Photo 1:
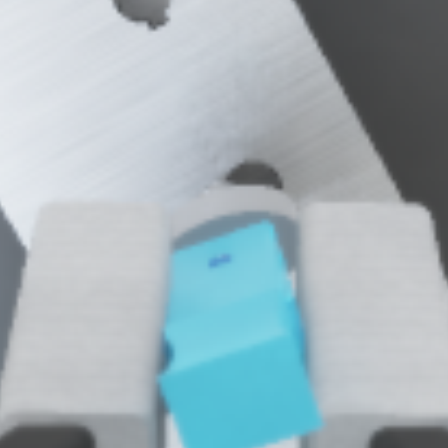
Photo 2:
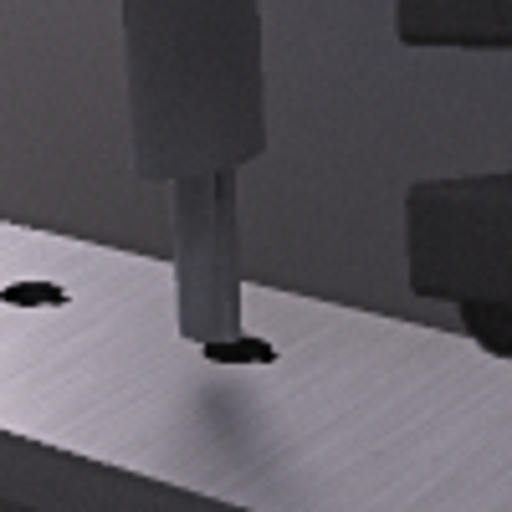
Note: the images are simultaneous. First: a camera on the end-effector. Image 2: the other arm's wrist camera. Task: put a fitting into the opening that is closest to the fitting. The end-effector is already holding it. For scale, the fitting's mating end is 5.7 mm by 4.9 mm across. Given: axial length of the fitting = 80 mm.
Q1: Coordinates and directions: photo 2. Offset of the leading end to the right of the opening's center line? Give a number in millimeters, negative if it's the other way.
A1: -2
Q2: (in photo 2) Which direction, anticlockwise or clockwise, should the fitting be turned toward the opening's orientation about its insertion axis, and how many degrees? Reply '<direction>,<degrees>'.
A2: anticlockwise,10
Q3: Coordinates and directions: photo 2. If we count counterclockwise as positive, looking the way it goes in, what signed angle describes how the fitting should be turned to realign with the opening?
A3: 10°
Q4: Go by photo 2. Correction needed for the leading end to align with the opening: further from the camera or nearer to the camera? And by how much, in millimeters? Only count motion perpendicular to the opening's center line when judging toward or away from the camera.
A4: 2 mm further
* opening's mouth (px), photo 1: (253,190)
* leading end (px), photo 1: (222,207)
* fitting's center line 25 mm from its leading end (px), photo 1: (226,247)
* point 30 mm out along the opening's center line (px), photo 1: (260,242)
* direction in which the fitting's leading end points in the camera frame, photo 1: [-0.04, -0.17, 0.98]
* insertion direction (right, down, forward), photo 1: [-0.02, -0.19, 0.98]
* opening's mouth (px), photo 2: (237,349)
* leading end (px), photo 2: (208,331)
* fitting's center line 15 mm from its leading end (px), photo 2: (199,154)
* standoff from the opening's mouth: 3 mm
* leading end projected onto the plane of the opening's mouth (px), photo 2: (210,362)
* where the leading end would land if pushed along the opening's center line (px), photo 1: (222,203)
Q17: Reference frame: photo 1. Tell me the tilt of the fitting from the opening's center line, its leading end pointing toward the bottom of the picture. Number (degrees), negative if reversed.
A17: 1
